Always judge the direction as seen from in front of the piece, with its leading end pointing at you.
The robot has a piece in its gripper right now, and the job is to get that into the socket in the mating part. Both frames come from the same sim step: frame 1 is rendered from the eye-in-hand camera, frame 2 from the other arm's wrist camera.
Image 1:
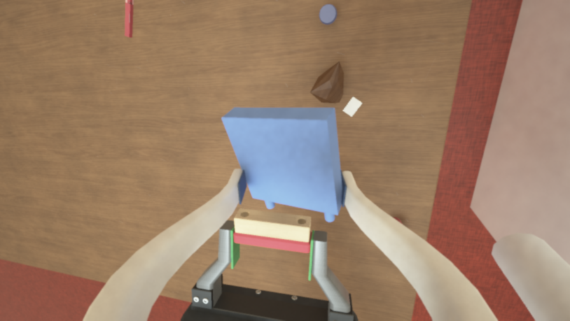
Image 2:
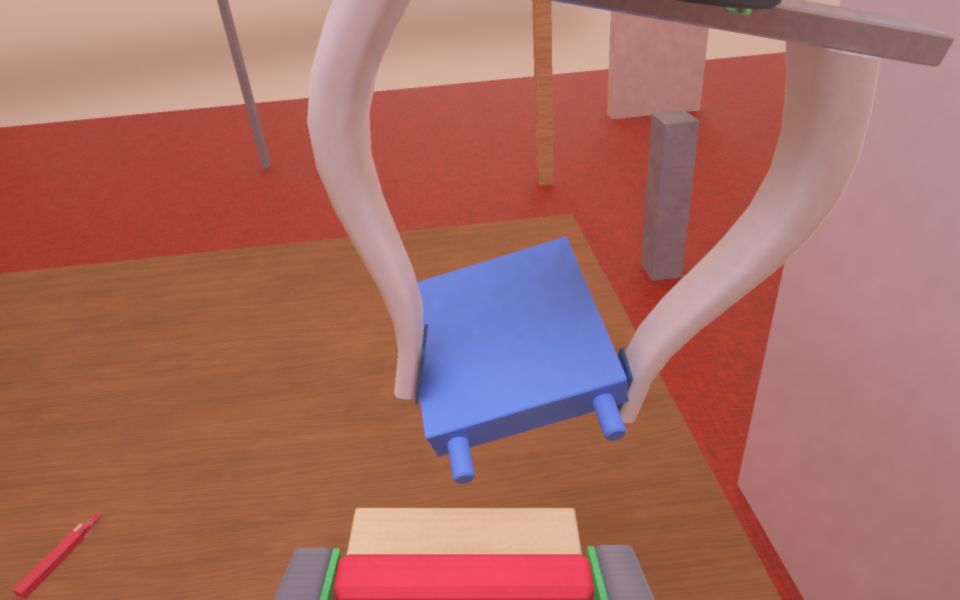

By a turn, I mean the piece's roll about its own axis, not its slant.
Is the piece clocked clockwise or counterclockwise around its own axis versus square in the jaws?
counterclockwise
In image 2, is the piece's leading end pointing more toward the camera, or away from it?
toward
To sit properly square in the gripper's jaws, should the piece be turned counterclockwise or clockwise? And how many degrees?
23° clockwise
